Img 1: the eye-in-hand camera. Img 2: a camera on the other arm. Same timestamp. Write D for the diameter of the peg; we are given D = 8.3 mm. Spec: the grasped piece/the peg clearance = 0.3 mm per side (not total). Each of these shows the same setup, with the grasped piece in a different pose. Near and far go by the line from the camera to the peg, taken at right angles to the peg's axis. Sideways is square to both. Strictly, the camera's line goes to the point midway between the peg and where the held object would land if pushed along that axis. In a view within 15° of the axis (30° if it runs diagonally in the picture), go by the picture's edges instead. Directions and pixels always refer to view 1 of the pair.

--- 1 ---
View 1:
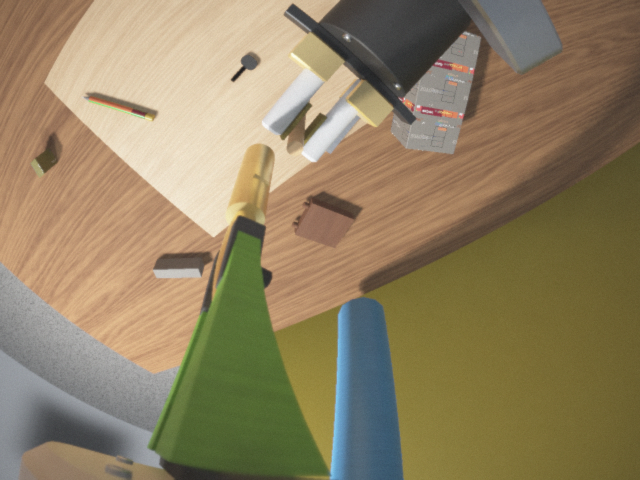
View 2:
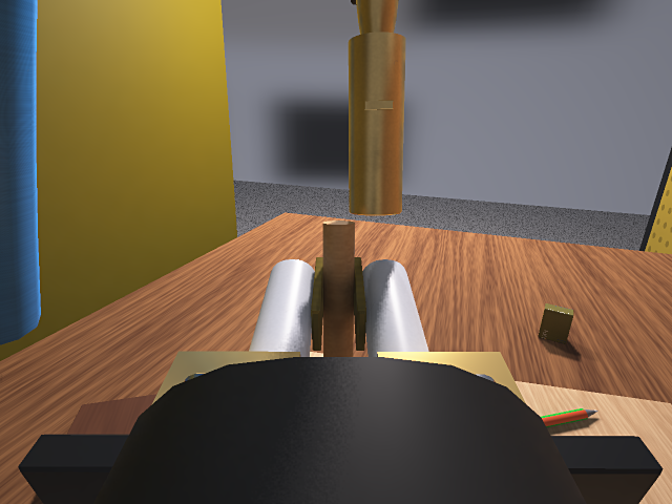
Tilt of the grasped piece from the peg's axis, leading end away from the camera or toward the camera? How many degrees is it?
away, 1 degree
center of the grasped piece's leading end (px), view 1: (259, 156)

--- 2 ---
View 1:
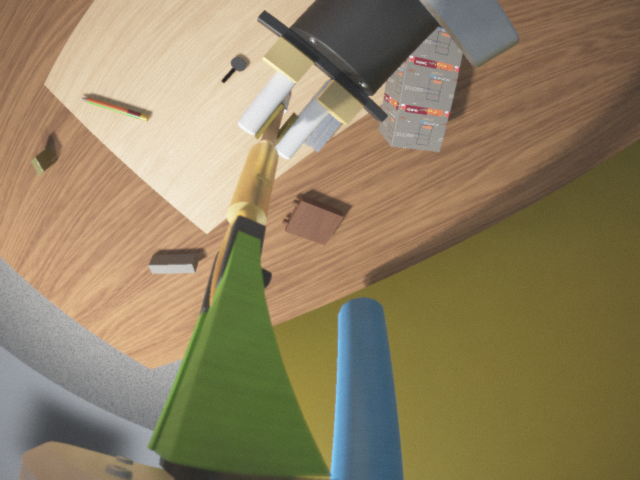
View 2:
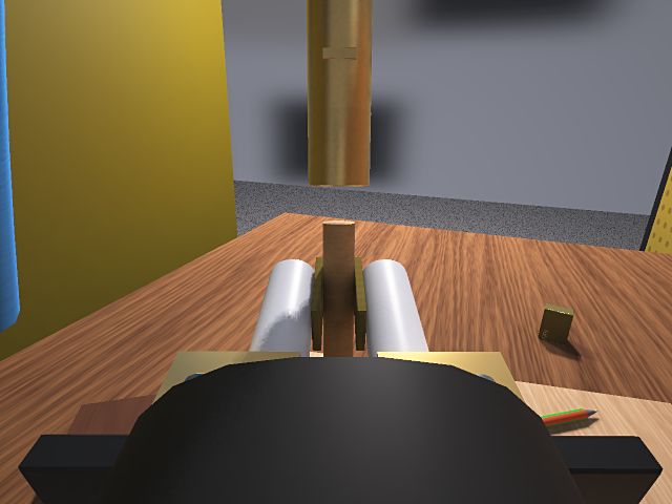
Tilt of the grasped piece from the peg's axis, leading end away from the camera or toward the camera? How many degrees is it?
0 degrees
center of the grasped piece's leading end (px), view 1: (263, 155)
